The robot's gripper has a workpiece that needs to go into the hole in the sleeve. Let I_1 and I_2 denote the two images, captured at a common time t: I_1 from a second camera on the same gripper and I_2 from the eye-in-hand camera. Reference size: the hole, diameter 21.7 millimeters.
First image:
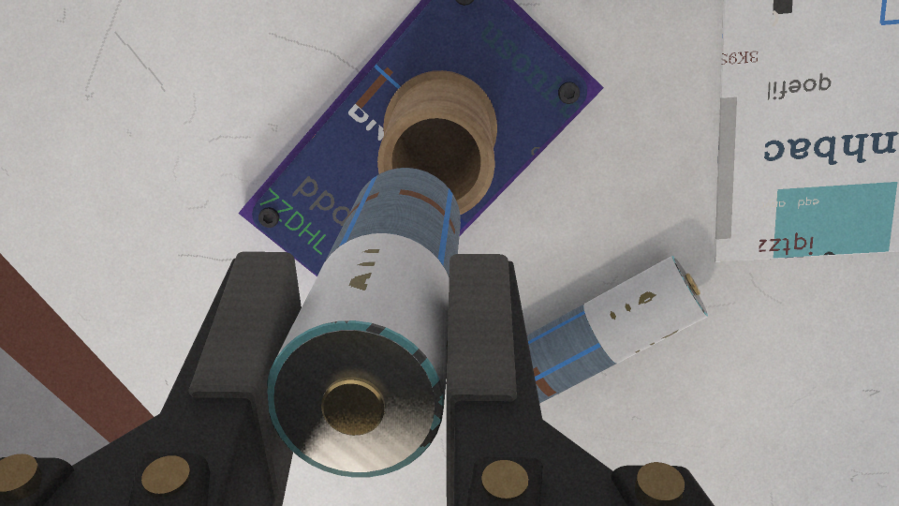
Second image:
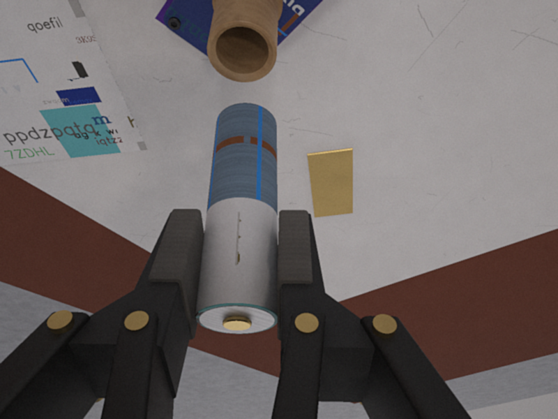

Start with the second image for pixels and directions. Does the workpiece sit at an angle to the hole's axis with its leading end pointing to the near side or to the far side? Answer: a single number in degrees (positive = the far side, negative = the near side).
-1
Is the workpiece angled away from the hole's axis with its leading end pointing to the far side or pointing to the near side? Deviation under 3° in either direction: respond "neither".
neither
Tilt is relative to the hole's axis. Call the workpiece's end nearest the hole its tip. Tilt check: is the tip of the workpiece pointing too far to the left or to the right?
left
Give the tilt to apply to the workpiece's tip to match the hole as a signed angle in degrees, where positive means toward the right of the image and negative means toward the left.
+2°
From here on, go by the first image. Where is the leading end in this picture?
(406, 219)
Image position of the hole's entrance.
(436, 164)
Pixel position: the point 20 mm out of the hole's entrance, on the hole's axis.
(433, 188)
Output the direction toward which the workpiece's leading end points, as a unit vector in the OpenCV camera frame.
[0.04, -0.34, 0.94]
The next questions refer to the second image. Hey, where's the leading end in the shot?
(246, 125)
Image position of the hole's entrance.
(241, 54)
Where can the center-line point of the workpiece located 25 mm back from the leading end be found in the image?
(243, 181)
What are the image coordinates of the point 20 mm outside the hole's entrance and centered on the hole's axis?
(238, 85)
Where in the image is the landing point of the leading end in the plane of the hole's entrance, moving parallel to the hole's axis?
(252, 54)
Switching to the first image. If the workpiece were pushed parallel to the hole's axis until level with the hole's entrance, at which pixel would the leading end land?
(417, 164)
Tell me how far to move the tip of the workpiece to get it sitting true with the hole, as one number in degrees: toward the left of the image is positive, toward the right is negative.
2°
